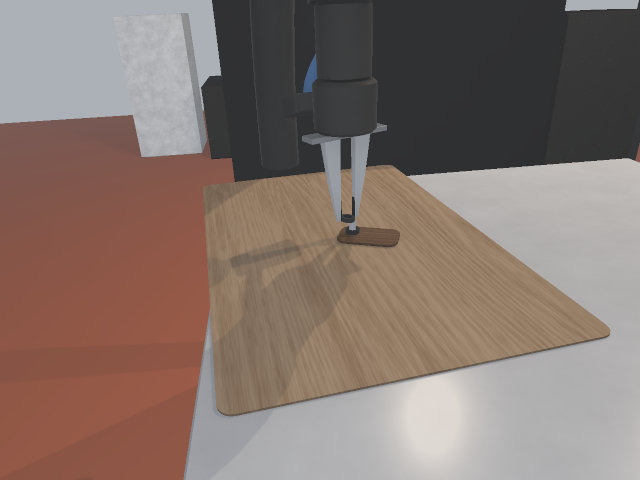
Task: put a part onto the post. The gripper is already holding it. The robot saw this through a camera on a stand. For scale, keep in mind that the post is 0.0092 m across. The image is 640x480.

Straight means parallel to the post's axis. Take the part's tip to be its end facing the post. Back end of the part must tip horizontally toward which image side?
Left
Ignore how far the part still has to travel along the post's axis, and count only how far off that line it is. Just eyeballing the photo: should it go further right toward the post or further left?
It should go further right.
